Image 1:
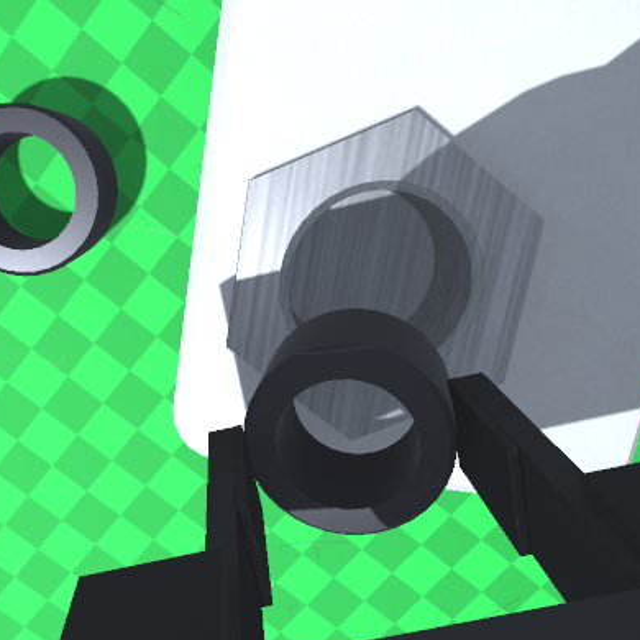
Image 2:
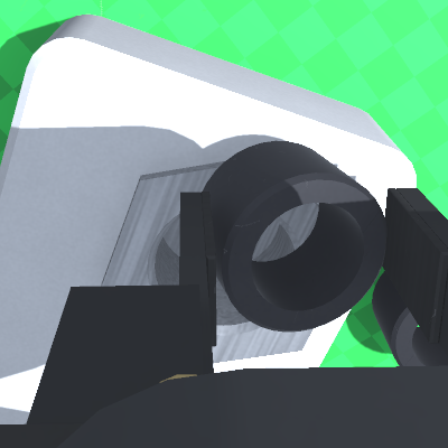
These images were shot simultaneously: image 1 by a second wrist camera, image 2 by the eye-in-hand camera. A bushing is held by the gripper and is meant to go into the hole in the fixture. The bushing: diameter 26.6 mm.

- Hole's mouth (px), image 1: (380, 285)
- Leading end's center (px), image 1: (355, 397)
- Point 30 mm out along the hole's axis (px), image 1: (433, 330)
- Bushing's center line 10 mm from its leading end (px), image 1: (349, 425)
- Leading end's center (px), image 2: (269, 214)
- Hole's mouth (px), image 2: (225, 270)
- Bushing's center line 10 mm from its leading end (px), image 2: (292, 240)
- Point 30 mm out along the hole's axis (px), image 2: (238, 379)
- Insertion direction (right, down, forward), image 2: [0.01, -0.39, 0.92]
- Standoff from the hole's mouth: 5.1 mm
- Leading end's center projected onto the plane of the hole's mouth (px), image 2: (266, 202)
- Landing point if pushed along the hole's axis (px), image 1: (349, 387)

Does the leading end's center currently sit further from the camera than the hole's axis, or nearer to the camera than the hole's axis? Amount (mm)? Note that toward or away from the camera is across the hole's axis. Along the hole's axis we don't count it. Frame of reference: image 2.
12.6 mm nearer

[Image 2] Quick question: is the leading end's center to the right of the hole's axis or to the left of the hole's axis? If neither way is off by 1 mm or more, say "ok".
Right

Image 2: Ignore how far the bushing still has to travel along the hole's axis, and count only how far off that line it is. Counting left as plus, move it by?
9.6 mm

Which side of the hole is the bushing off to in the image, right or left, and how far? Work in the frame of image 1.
Left, 3.6 mm

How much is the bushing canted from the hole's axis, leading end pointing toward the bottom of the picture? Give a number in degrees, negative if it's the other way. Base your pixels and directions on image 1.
-5.1
